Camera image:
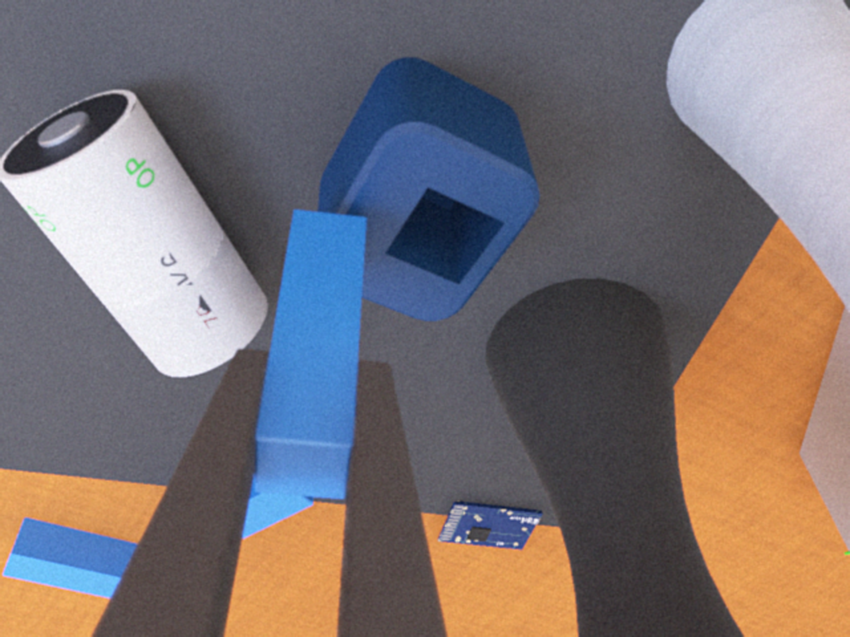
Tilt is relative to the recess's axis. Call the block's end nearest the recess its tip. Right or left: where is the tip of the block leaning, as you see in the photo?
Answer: right

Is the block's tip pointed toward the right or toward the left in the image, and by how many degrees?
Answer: Toward the right, 2.0°

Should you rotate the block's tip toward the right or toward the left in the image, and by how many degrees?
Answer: Toward the left, 2.0°

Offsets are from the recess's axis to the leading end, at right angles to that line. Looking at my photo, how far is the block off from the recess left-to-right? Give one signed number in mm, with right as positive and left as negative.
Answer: -24.9 mm

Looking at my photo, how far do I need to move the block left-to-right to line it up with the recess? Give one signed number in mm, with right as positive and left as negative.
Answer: +24.9 mm

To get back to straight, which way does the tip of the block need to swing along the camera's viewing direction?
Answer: Away from the camera

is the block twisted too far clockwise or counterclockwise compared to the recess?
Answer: counterclockwise

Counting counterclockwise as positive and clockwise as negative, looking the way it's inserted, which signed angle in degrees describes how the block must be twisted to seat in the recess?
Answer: -21.0°

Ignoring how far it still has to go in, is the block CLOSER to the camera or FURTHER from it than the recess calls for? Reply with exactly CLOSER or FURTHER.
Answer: CLOSER
